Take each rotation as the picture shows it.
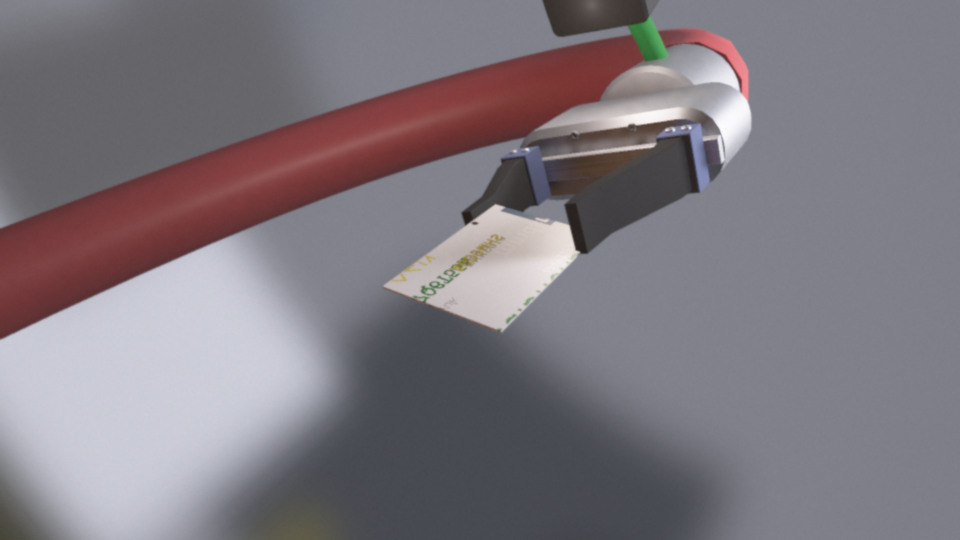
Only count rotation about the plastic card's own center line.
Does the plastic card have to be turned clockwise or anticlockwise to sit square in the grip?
anticlockwise
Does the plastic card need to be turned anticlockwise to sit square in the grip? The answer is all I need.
yes
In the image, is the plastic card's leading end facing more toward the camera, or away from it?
toward
